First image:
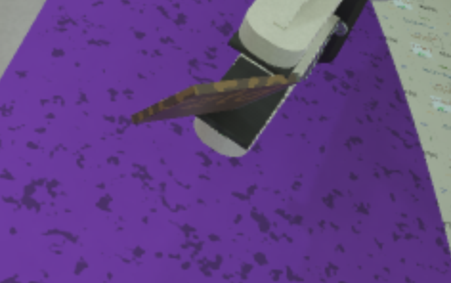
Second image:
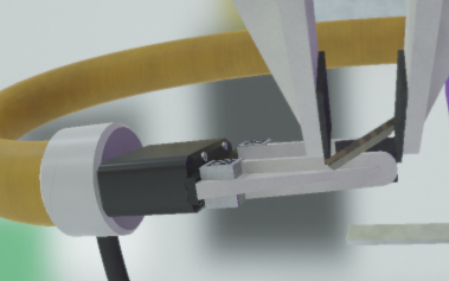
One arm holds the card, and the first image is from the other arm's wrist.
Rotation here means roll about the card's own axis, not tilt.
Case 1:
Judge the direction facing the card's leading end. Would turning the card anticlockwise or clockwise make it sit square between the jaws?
anticlockwise
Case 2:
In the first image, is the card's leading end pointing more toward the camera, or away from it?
toward
